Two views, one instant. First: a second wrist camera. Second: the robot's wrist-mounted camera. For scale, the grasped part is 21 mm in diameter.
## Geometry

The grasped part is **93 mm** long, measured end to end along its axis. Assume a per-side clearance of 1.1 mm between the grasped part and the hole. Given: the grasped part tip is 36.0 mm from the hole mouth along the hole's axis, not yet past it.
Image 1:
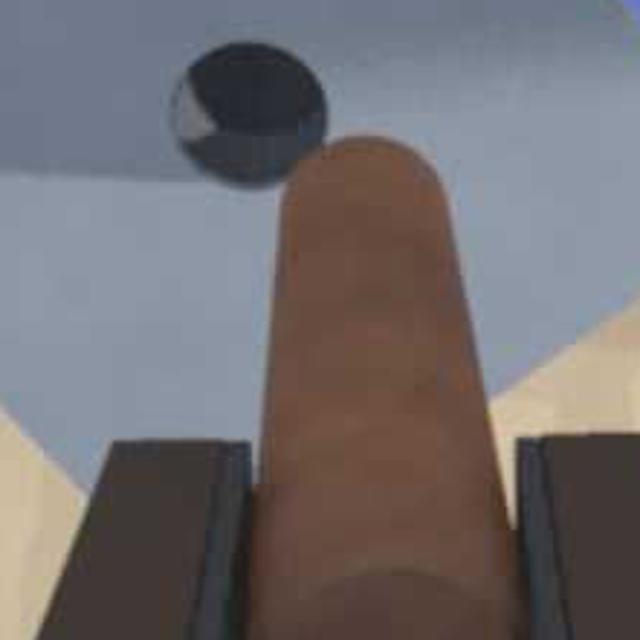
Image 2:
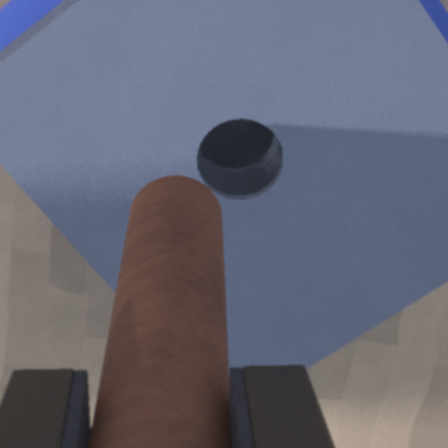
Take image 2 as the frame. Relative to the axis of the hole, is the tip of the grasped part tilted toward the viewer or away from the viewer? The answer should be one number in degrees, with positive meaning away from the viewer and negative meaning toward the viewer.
-1.9
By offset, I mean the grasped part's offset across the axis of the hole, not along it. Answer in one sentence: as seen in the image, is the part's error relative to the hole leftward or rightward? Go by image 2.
Its error is leftward.
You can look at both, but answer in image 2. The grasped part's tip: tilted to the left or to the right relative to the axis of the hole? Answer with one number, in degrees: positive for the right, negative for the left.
1.4
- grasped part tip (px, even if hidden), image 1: (364, 211)
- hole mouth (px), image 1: (249, 117)
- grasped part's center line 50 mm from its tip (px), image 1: (374, 398)
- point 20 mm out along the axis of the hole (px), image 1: (239, 167)
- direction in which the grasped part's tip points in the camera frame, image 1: [-0.03, -0.26, 0.96]
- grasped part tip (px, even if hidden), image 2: (176, 215)
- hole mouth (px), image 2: (239, 160)
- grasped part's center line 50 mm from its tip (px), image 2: (167, 340)
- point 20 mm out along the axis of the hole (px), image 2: (244, 188)
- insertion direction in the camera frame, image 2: [0.02, -0.35, 0.94]
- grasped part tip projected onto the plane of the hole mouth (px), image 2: (177, 160)
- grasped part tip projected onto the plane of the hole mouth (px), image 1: (364, 116)
